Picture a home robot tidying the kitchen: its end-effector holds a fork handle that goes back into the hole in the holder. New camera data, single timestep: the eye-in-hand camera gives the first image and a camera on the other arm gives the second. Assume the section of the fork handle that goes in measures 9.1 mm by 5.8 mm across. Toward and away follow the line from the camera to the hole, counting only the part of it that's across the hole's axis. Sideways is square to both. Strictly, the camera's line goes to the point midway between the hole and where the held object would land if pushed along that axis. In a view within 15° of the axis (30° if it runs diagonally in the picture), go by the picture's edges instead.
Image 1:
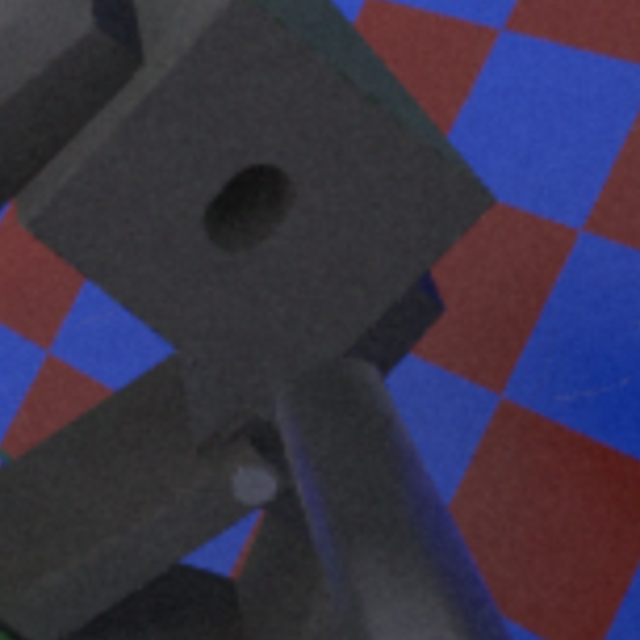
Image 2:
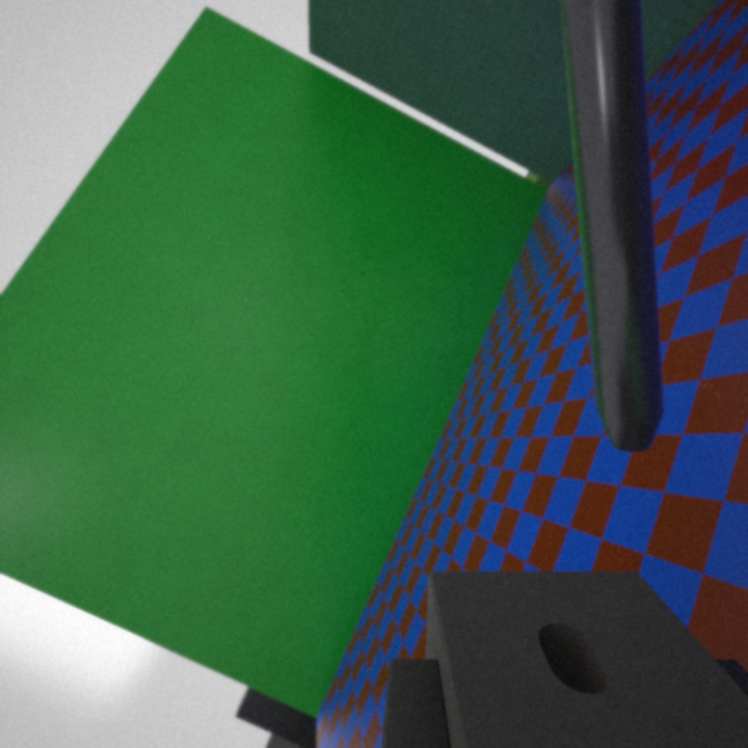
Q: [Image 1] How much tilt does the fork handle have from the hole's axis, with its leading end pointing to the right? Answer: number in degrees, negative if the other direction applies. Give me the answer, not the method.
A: 1

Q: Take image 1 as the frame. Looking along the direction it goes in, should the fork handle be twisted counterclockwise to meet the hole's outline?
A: Yes.

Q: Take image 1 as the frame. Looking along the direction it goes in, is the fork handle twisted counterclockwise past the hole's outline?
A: No.

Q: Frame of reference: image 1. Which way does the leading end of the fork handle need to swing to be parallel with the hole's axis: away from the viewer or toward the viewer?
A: toward

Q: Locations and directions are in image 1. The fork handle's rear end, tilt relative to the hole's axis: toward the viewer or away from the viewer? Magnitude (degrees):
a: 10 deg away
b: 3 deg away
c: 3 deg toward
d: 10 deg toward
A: d

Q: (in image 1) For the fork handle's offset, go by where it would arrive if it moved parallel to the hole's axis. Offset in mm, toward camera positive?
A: -2.8 mm

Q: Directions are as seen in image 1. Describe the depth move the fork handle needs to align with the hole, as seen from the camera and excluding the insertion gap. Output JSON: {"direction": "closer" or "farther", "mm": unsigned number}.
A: {"direction": "closer", "mm": 2.8}
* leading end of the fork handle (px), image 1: (323, 384)
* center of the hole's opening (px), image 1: (249, 208)
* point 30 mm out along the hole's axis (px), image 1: (319, 355)
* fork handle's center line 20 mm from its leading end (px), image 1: (363, 484)
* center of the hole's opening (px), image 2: (571, 655)
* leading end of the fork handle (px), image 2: (629, 442)
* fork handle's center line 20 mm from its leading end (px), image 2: (615, 251)
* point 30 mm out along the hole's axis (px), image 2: (600, 433)
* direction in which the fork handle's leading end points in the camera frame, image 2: [0.17, 0.97, 0.17]
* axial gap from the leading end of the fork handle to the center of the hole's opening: 29.7 mm
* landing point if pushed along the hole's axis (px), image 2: (596, 668)
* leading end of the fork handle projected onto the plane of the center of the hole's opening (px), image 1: (253, 234)

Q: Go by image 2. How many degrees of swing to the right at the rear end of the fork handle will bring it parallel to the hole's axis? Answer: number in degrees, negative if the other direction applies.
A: 10

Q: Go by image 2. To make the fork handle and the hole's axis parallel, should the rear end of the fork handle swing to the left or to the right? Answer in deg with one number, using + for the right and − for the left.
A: 10
